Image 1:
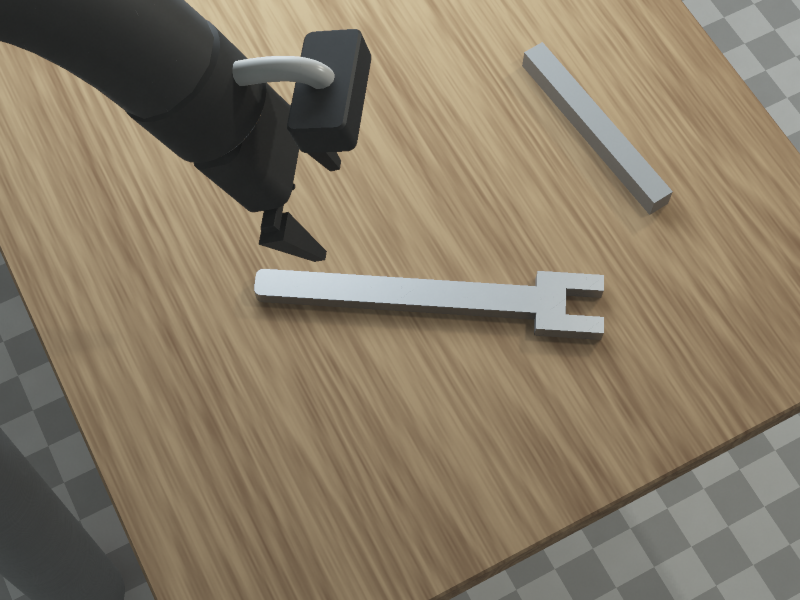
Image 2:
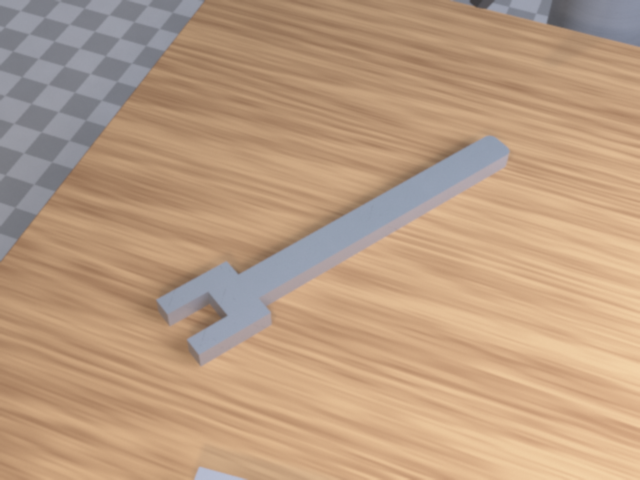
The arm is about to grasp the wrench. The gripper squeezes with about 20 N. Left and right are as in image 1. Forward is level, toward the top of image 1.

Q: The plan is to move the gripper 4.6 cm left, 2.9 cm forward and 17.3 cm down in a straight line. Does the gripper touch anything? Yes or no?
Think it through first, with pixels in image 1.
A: Path of the gripper's tip: [328, 211] to [280, 287]
Height above the table: 16.6 cm to -0.8 cm
After 17.2 cm, a finger hits the table at [284, 250].
Answer: Yes
